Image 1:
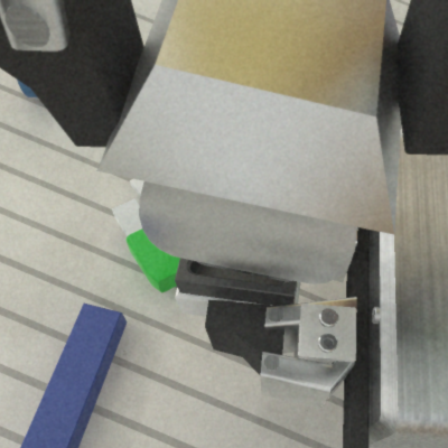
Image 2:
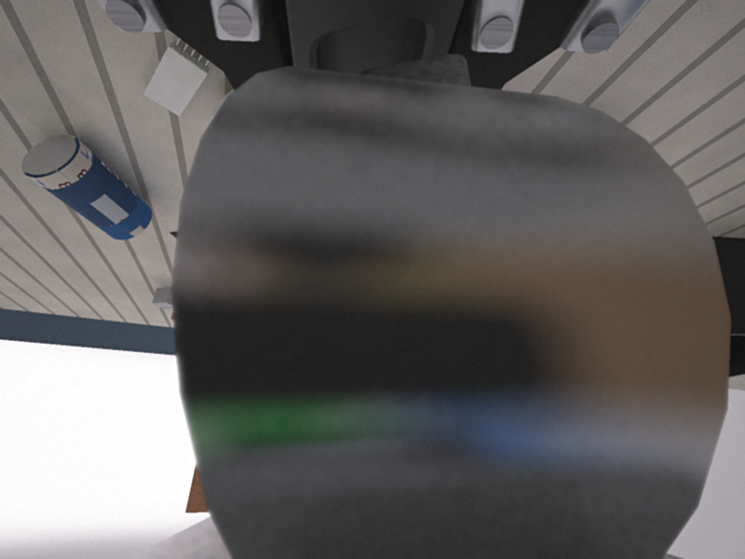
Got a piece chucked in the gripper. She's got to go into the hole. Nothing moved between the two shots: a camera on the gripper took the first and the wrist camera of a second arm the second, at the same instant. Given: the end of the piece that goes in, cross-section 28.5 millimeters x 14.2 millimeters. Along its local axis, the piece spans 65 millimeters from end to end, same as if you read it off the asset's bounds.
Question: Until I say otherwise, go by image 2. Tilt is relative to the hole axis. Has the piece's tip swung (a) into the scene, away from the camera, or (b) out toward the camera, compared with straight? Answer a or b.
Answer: a
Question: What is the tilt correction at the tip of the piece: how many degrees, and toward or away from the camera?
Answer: 6° toward the camera
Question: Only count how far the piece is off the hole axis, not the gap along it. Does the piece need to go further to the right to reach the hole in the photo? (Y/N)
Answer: N
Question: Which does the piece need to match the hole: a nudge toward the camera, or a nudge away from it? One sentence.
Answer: It needs a nudge away from the camera.
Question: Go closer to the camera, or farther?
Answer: Farther.
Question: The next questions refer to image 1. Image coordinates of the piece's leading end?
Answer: (248, 253)
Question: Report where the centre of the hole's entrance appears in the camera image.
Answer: (240, 255)
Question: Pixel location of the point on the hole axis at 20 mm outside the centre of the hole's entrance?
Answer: (236, 216)
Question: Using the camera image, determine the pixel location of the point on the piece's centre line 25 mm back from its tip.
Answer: (256, 198)
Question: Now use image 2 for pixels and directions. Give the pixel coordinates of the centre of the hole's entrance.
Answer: (364, 108)
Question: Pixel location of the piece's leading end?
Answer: (392, 138)
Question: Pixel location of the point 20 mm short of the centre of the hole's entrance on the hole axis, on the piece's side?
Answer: (361, 208)
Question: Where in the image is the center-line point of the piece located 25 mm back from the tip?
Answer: (396, 283)
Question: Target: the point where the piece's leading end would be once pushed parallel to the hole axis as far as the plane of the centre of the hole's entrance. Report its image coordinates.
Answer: (392, 93)
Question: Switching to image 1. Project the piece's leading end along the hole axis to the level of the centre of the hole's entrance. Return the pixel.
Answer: (249, 269)
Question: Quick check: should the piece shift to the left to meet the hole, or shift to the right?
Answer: It should shift to the left.
